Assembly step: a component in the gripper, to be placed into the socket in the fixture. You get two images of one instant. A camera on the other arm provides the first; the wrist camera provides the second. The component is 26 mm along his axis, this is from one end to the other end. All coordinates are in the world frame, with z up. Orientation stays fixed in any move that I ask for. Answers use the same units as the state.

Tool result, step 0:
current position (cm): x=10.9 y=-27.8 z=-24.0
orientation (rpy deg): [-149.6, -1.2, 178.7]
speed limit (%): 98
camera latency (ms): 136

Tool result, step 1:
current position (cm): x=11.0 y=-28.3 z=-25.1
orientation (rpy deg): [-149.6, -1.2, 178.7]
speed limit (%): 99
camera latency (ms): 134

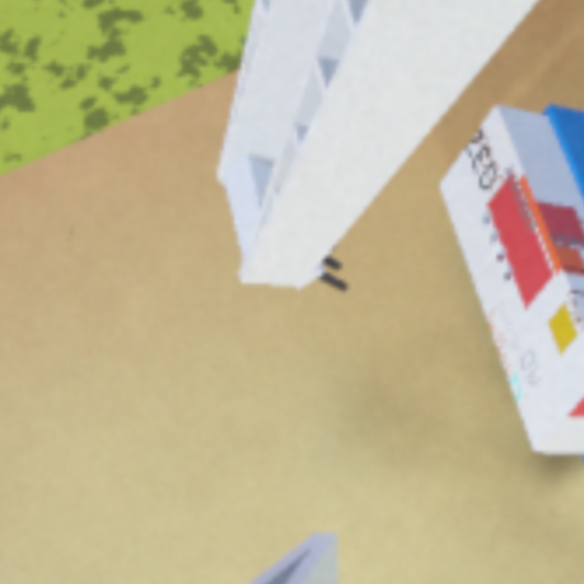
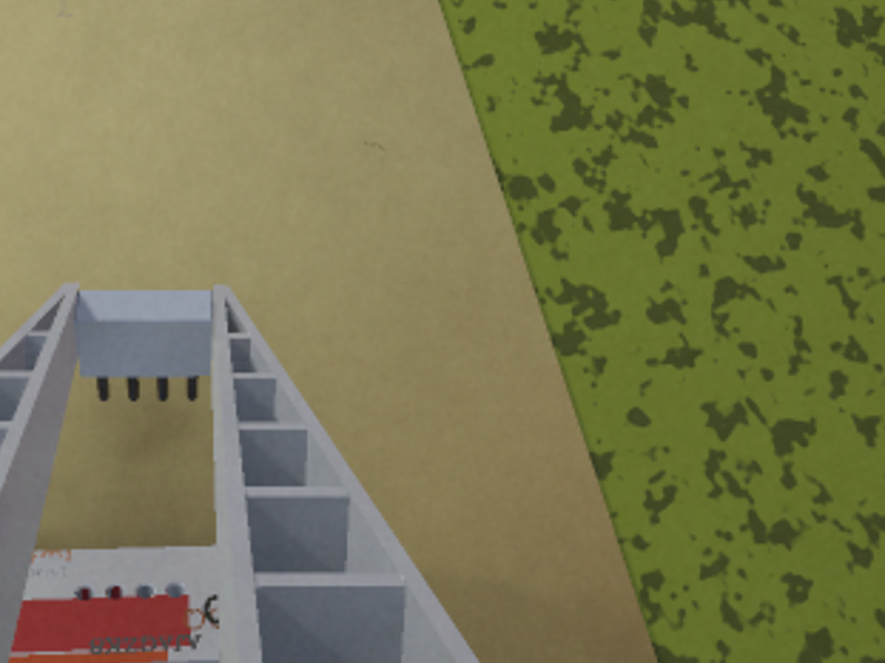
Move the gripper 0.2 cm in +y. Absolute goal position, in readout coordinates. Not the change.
x=11.0 y=-28.1 z=-25.1
